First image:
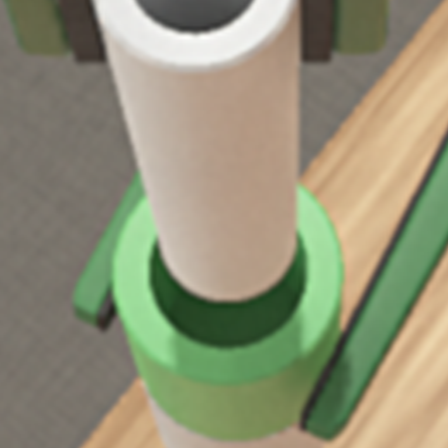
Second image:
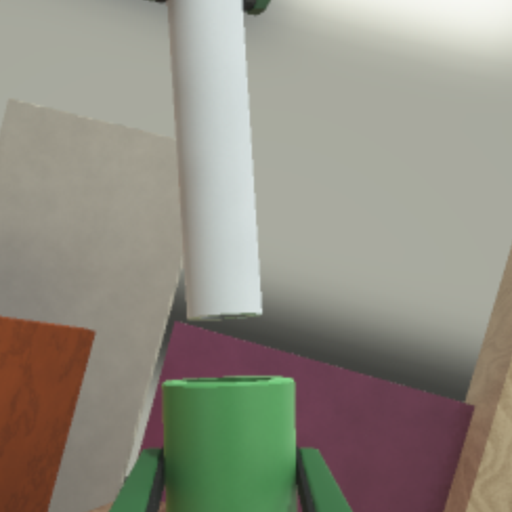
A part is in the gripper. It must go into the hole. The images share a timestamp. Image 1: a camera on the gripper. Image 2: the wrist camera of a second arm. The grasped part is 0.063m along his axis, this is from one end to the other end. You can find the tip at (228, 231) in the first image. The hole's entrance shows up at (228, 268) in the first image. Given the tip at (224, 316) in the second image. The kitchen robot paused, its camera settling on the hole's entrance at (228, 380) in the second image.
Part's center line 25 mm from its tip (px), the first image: (218, 153)
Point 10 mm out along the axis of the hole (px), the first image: (224, 236)
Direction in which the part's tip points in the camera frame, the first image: [0.01, 0.40, 0.92]
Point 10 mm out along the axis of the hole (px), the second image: (226, 320)
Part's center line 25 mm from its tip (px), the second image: (215, 167)
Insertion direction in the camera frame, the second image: [0.03, 1.00, 0.06]
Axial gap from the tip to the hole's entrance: 11 mm
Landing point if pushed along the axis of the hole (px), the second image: (226, 380)
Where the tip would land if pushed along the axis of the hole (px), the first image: (232, 266)
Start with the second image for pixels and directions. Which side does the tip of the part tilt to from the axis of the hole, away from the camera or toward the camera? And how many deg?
3 degrees toward
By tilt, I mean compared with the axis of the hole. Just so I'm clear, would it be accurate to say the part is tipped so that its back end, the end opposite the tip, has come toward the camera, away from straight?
No
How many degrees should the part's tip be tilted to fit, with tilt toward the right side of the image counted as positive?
-2°
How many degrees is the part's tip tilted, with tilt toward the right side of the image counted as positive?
2°
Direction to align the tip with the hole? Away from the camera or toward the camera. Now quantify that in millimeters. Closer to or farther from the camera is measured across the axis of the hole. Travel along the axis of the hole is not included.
0 mm
